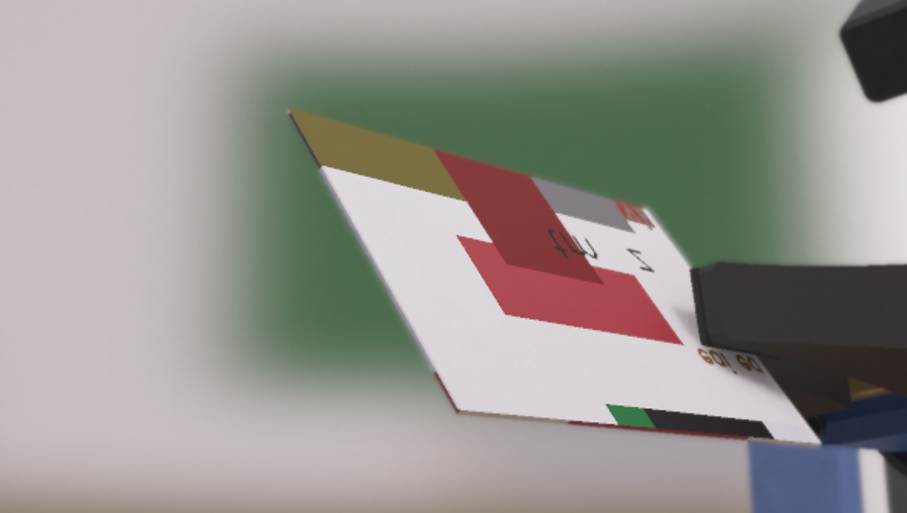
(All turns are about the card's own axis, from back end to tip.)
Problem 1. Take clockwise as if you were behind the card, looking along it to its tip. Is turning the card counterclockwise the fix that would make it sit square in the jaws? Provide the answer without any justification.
Yes
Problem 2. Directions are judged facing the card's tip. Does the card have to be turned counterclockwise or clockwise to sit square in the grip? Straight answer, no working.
Clockwise
